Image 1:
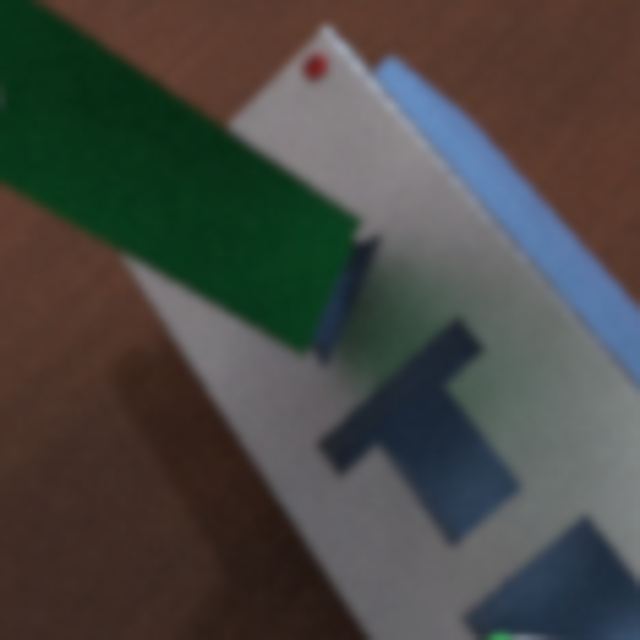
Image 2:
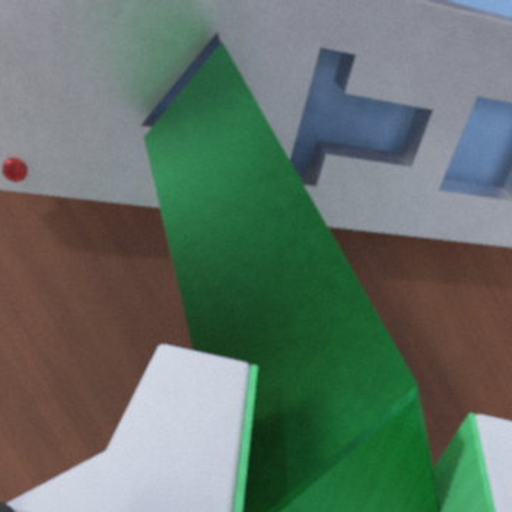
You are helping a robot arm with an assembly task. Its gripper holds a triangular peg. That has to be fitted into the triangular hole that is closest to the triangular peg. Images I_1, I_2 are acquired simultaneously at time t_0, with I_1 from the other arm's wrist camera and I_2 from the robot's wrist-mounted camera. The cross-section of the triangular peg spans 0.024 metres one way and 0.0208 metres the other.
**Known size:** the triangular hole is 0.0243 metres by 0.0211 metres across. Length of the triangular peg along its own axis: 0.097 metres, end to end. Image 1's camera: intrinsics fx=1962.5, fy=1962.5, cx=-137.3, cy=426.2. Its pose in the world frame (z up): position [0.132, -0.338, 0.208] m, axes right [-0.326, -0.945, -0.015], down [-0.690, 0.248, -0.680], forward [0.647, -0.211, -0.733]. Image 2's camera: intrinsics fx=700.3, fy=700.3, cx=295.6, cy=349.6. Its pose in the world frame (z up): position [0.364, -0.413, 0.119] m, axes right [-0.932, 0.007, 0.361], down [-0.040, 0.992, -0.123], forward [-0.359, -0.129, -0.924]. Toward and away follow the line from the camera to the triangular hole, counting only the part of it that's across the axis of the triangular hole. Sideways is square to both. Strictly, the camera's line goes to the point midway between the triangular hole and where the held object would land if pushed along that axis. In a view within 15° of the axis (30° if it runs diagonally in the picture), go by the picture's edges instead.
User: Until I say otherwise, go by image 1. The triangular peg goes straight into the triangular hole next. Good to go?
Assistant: Yes. It's lined up and straight, so push it straight in.
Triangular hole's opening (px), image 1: [320, 292]
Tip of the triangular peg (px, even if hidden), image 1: [302, 281]
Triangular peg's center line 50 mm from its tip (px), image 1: [114, 165]
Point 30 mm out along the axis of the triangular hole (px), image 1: [215, 227]
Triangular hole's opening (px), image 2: [204, 102]
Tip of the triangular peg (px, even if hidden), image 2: [208, 111]
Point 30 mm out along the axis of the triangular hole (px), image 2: [231, 166]
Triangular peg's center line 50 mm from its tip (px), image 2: [263, 242]
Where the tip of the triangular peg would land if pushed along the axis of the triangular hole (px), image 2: [204, 101]
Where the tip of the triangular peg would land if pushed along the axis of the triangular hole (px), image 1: [320, 292]

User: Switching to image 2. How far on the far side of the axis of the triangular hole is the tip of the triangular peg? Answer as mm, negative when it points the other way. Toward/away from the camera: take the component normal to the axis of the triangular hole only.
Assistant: -0.1

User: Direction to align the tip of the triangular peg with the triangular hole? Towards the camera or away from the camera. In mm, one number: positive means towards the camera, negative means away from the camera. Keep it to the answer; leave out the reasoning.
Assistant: -0.1
